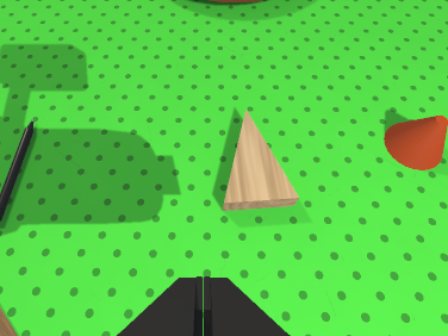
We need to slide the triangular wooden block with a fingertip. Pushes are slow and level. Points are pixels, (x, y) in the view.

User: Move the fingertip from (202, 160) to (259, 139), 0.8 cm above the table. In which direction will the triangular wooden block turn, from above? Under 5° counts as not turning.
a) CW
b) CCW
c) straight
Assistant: a

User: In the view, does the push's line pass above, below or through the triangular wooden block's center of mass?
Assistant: Above it

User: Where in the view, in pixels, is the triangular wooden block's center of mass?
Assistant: (254, 171)

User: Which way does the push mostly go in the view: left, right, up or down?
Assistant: right
